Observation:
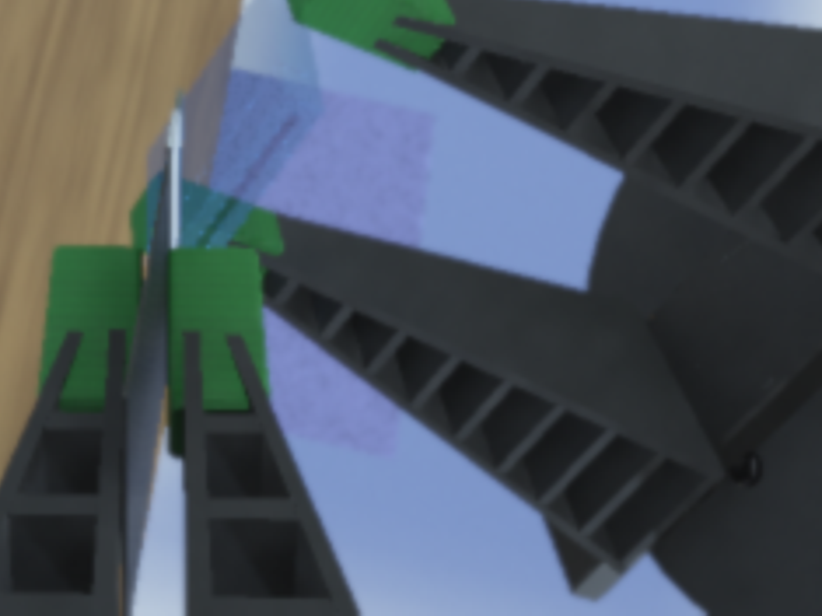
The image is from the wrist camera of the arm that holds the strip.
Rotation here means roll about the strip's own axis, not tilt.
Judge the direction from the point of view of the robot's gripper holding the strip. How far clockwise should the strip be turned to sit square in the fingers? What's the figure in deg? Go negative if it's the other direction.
-0.2
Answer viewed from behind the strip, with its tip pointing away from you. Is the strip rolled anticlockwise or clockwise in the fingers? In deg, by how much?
clockwise, 0.2°
